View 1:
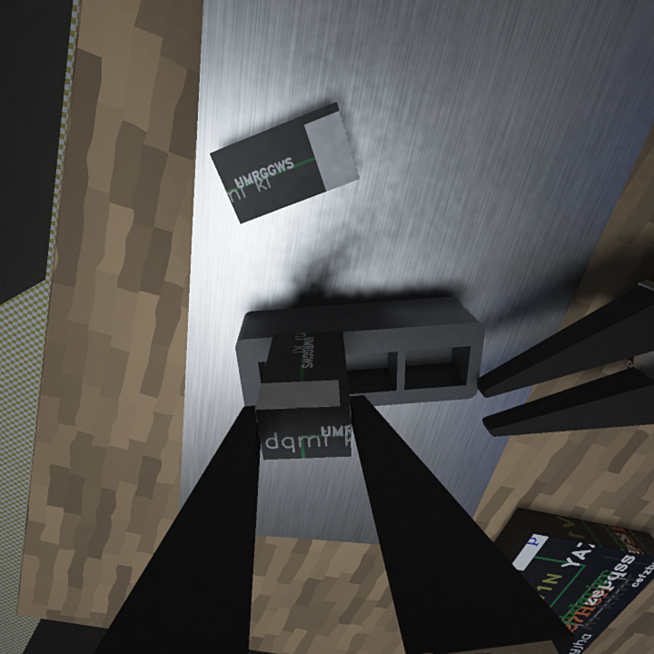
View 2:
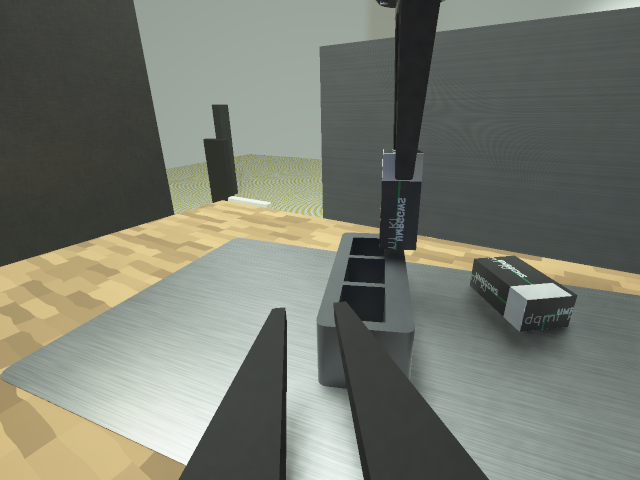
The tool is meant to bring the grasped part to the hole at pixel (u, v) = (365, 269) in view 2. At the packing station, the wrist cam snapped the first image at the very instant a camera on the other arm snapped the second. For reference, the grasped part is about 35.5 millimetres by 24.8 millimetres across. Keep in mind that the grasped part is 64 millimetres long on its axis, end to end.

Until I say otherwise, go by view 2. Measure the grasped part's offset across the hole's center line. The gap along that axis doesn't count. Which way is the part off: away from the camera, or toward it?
away
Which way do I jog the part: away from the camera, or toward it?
toward
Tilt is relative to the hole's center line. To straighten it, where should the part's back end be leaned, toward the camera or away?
It should be leaned toward the camera.
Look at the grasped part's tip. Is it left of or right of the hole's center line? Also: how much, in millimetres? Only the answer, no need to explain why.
right, 20.4 mm
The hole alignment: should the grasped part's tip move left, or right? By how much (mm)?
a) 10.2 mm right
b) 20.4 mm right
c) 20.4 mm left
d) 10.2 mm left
c
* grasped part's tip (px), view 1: [309, 353]
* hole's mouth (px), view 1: [365, 374]
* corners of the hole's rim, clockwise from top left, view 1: [332, 356], [397, 351], [396, 390], [334, 395]
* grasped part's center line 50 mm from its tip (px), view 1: [306, 411]
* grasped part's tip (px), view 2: [396, 241]
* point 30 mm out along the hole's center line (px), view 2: [366, 227]
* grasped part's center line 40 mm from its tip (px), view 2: [399, 186]
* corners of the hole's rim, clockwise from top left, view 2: [348, 257], [384, 259], [385, 283], [343, 281]
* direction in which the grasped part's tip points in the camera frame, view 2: [0.01, 0.95, 0.33]
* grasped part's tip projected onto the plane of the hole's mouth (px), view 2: [395, 252]
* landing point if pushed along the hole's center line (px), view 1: [309, 345]
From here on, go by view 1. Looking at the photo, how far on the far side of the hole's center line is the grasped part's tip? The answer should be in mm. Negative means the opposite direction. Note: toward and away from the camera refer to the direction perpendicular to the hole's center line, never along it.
-24.5
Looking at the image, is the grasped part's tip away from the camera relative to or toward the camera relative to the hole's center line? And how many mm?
toward, 24.5 mm
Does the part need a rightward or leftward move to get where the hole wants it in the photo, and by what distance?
Rightward, 27.6 mm
